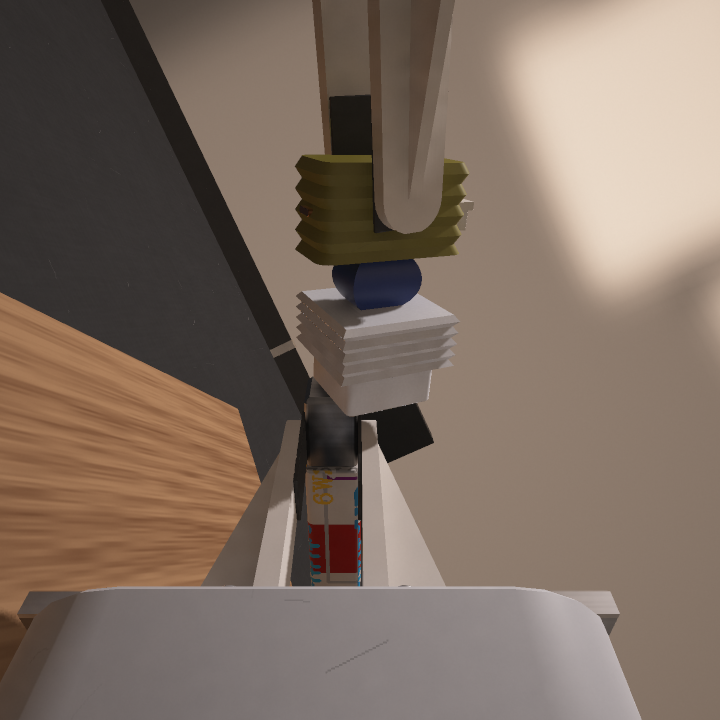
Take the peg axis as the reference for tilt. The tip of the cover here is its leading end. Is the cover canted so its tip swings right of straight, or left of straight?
Left
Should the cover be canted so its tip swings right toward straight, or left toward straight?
Right
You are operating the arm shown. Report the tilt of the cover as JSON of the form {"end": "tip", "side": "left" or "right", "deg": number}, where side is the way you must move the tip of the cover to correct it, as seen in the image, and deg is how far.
{"end": "tip", "side": "right", "deg": 3}
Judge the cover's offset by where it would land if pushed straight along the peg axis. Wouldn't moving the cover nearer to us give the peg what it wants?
No
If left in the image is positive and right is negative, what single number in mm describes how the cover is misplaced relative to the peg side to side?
-11.5 mm
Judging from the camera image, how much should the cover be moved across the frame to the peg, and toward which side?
11.5 mm toward the left
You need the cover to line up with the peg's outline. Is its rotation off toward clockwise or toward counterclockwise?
It's off toward counterclockwise.
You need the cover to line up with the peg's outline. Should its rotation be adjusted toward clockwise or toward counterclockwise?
It should be adjusted toward clockwise.
